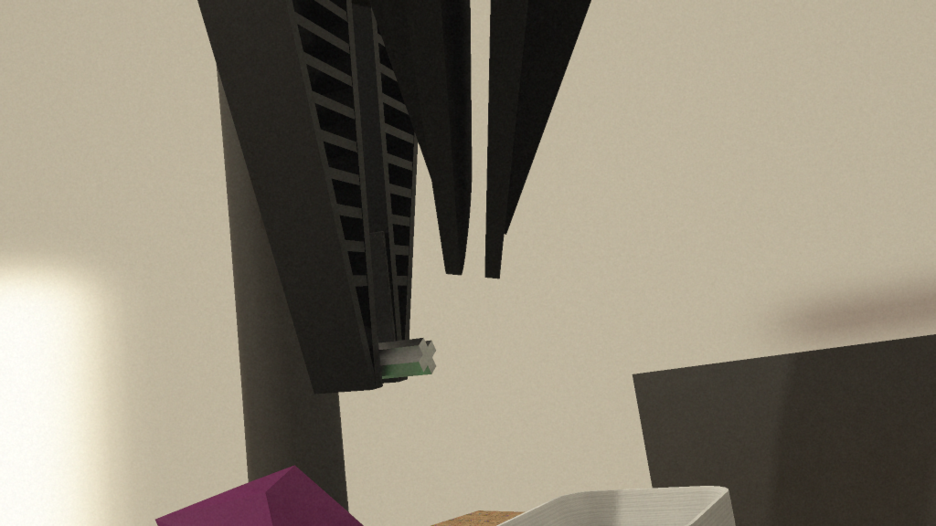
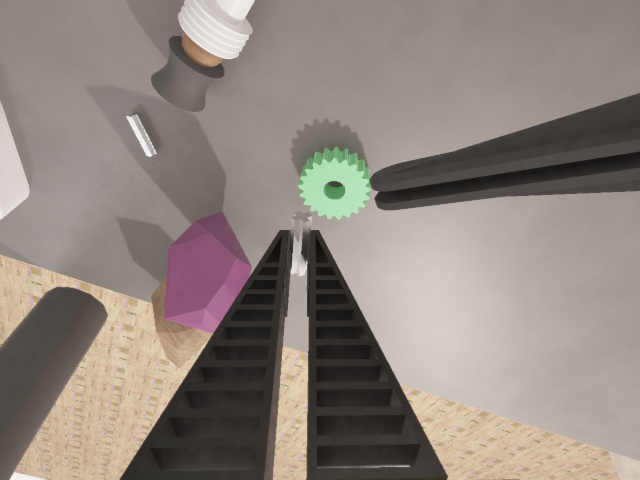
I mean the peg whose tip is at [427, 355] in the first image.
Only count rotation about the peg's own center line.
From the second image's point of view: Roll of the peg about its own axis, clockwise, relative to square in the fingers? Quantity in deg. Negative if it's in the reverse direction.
-31
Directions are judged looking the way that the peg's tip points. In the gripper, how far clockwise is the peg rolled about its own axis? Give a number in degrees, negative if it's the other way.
31
